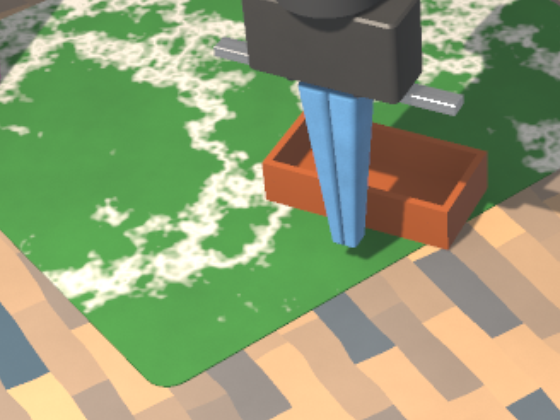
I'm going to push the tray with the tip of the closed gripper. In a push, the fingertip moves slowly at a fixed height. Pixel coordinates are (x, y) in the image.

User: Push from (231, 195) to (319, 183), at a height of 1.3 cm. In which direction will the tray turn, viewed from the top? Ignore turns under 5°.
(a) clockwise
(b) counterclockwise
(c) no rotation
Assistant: a
